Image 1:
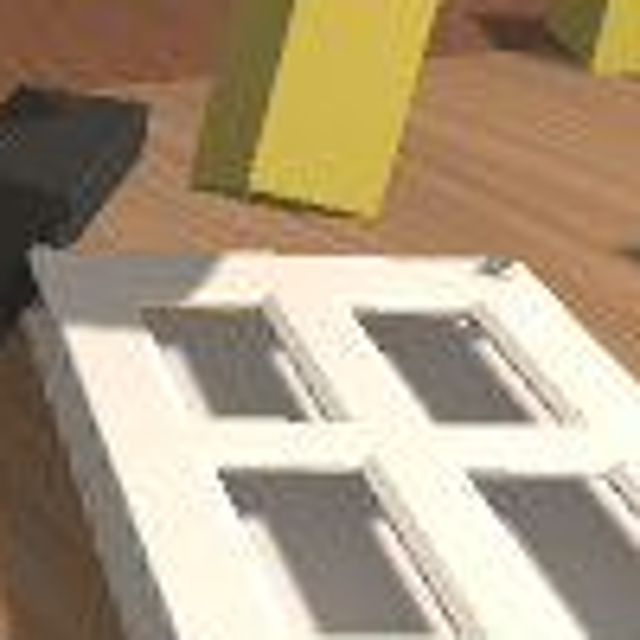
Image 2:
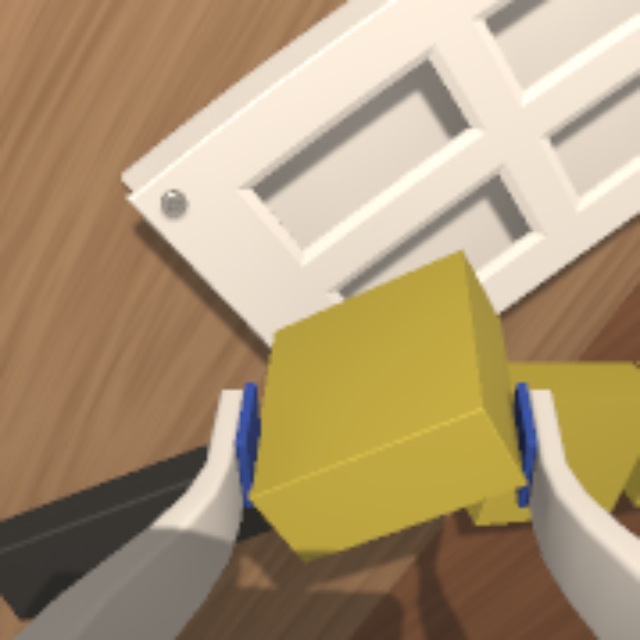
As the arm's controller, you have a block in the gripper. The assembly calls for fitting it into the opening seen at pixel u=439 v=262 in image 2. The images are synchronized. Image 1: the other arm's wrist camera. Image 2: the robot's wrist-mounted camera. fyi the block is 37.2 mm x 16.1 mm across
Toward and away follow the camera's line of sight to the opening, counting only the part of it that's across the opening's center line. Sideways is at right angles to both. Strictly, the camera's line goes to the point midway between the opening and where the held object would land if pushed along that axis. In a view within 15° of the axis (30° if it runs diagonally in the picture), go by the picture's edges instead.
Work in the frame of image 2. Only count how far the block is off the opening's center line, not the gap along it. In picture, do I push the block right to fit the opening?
Yes
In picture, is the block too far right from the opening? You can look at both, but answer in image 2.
No
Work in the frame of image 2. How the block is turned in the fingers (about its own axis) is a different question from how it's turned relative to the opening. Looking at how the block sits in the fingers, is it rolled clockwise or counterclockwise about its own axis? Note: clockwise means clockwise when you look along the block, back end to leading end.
counterclockwise
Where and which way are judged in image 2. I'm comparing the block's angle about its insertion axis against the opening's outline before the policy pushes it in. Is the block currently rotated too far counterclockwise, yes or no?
No.
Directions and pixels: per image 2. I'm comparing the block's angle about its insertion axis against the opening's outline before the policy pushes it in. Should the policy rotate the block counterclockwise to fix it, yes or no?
Yes.
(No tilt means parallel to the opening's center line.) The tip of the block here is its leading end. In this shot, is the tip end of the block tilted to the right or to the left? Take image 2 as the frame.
It's tilted to the right.
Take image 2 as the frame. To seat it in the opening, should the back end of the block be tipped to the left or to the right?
right
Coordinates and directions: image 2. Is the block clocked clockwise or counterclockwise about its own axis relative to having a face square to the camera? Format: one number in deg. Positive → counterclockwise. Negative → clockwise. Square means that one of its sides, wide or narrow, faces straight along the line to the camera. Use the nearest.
27
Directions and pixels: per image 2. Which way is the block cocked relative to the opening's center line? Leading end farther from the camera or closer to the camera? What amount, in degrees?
farther, 11 degrees
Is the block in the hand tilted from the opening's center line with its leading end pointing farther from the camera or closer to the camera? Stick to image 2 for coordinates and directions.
farther
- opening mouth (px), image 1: (228, 350)
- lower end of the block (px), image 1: (274, 202)
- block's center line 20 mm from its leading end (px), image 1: (318, 40)
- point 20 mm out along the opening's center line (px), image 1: (254, 192)
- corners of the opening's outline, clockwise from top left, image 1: (135, 292), (260, 296), (333, 414), (191, 411)
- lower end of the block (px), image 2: (386, 324)
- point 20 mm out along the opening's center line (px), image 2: (483, 317)
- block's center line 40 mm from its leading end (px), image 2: (386, 480)
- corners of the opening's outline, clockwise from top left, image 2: (338, 293), (500, 175), (534, 234), (382, 345)
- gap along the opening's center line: 14.1 mm
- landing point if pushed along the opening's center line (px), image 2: (361, 284)
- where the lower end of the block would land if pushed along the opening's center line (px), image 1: (256, 307)
